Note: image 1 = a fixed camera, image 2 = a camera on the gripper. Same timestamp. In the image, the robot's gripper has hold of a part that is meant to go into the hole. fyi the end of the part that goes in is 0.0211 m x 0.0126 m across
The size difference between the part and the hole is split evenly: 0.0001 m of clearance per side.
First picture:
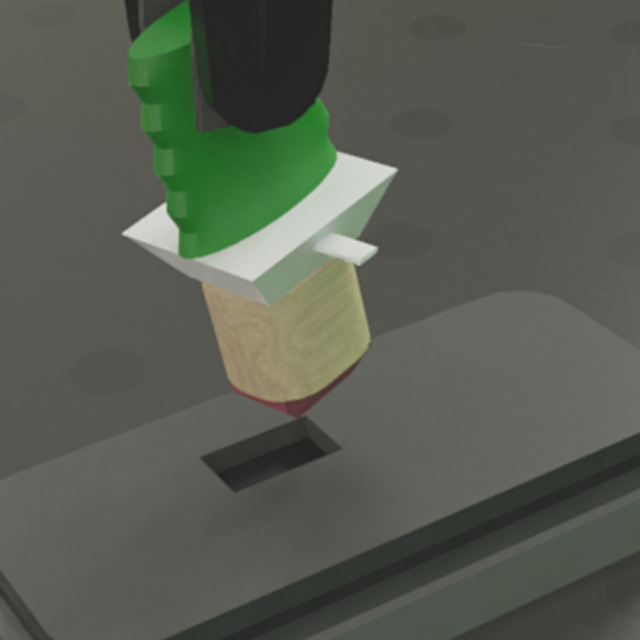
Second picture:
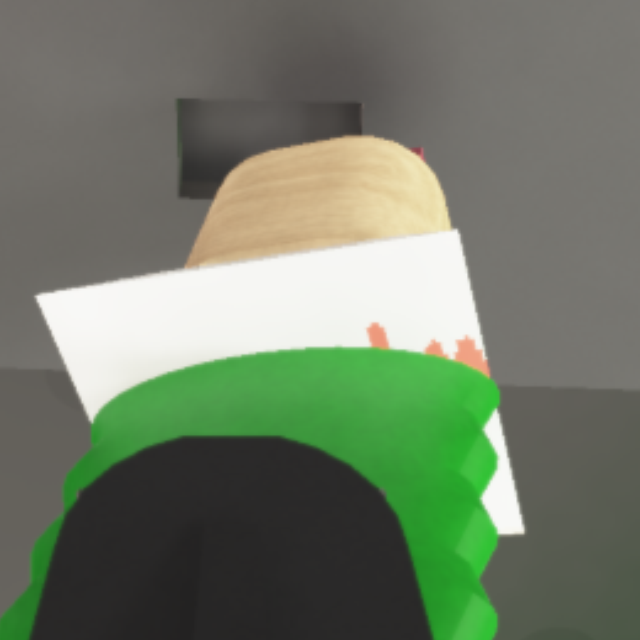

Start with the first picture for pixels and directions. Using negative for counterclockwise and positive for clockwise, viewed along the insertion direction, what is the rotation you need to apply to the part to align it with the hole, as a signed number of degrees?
+17°
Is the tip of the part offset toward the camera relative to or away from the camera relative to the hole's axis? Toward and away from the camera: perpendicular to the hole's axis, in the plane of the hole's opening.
Away
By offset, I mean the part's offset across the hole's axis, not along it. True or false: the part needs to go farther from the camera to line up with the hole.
False
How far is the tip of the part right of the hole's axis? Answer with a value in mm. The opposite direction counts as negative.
7.4
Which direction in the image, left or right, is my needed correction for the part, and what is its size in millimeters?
Left, 7.4 mm
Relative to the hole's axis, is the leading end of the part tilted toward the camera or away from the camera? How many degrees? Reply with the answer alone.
Away, 4°
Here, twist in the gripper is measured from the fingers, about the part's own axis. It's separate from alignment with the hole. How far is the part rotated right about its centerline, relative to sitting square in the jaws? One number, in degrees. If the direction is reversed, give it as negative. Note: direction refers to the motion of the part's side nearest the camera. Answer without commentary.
17
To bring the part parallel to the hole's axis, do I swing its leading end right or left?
Left
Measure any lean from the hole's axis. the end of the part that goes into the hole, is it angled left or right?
right
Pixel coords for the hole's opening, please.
[271, 453]
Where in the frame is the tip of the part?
[307, 388]
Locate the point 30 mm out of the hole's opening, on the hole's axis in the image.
[254, 302]
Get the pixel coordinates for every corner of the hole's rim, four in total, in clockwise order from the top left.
[198, 457], [305, 415], [343, 448], [234, 493]
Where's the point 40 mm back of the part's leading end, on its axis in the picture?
[257, 191]
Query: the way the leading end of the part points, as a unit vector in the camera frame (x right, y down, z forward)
[0.19, 0.80, 0.57]
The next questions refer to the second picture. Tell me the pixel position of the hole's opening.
[268, 152]
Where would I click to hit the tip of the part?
[339, 198]
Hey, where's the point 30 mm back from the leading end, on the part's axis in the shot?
[299, 358]
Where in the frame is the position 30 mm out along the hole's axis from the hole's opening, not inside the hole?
[259, 291]
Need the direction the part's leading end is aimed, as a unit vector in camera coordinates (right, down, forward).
[0.20, -0.54, 0.82]
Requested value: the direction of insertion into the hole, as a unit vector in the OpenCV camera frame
[0.06, -0.54, 0.84]
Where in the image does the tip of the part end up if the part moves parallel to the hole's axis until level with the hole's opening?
[337, 156]
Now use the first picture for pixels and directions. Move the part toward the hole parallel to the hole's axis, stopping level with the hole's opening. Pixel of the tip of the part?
[312, 437]
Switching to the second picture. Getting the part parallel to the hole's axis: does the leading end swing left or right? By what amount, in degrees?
Left, 8°
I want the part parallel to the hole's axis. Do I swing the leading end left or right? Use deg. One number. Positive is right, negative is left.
-8
